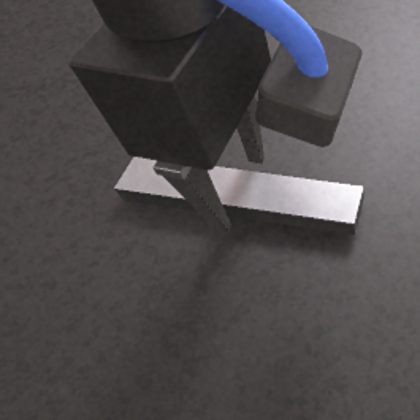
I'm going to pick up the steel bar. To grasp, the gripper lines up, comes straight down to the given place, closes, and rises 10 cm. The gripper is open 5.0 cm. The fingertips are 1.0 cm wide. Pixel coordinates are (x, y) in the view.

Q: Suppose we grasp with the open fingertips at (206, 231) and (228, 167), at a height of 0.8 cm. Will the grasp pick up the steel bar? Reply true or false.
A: true
